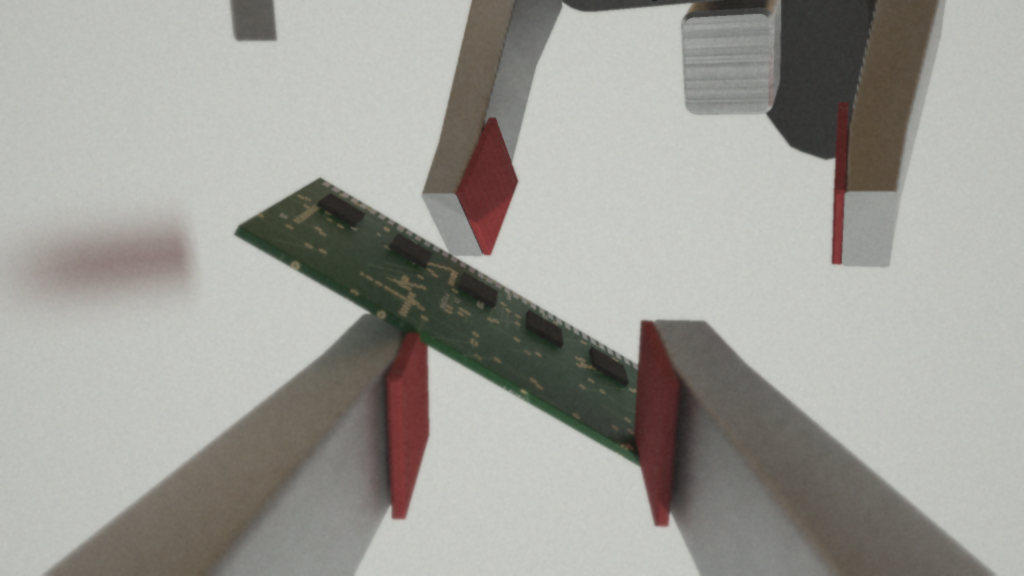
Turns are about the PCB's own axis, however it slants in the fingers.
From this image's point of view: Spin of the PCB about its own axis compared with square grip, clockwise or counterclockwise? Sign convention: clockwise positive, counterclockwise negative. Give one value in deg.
31

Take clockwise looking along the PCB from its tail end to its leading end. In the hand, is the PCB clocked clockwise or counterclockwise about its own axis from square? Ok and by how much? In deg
31° clockwise
